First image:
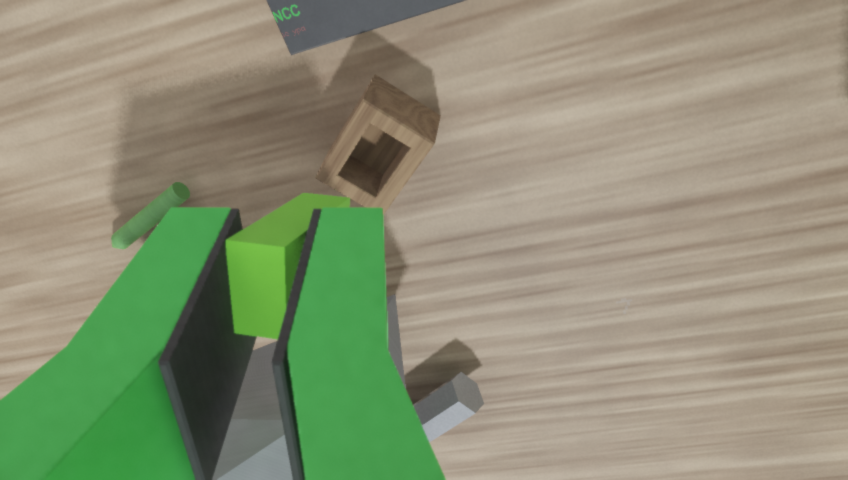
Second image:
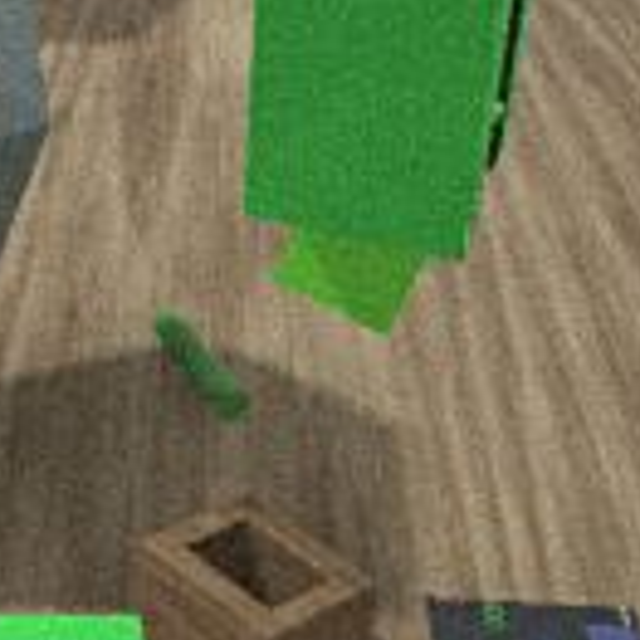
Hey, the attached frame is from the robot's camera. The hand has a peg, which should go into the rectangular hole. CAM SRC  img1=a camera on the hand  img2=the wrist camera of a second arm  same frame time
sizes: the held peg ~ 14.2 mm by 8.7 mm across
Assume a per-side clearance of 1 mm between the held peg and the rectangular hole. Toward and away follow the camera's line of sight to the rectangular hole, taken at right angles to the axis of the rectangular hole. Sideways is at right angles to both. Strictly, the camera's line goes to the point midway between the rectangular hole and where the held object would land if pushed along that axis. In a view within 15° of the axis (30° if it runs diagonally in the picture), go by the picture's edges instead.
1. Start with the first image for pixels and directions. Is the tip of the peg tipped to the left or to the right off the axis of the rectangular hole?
right
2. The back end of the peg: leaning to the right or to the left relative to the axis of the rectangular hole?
left
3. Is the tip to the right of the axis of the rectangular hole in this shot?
no
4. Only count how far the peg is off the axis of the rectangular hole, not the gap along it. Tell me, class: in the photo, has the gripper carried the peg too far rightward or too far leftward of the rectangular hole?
It has carried it too far leftward.
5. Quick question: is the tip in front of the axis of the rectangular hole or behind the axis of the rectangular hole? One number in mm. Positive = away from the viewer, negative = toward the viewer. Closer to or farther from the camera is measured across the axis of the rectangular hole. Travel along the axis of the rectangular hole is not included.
-4
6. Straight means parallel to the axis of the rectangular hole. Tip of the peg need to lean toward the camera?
Yes
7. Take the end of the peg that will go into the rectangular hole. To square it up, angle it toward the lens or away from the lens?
Toward the lens
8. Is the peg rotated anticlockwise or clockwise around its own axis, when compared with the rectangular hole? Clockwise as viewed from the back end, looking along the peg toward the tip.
anticlockwise
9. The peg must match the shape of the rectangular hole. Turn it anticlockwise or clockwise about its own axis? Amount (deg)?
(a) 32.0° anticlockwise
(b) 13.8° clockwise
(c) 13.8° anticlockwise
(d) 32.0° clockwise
d
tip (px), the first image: [326, 233]
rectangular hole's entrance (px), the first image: [372, 162]
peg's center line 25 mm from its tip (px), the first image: [264, 284]
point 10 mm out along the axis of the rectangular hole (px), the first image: [365, 183]
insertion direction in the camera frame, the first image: [0.11, -0.57, 0.82]
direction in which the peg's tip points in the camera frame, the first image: [0.22, -0.31, 0.93]
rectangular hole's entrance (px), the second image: [258, 561]
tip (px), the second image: [336, 296]
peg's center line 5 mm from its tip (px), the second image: [354, 258]
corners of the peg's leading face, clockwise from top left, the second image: [288, 256], [399, 312], [386, 337], [271, 279]
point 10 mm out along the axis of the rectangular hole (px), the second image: [265, 494]
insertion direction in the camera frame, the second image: [-0.05, 0.76, 0.65]
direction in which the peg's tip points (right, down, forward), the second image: [-0.35, 0.72, 0.60]
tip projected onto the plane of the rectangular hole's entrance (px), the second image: [302, 563]
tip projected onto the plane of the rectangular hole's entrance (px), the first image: [364, 141]
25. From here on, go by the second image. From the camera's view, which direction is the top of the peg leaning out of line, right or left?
Right
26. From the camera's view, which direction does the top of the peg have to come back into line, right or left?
Left
